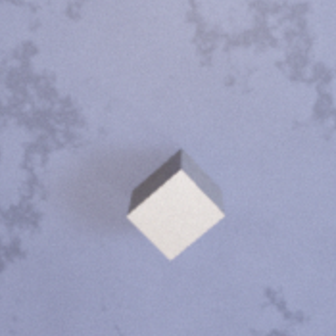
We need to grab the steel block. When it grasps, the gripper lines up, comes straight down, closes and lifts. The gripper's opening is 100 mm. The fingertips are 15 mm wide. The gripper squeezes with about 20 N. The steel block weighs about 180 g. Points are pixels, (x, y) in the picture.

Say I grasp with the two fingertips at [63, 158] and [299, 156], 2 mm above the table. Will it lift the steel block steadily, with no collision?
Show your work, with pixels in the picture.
Way in: clear.
The fingers overlap it by 28 mm from their tips.
They meet a corner or a slope.
That's too steep for friction to hold.
Answer: No
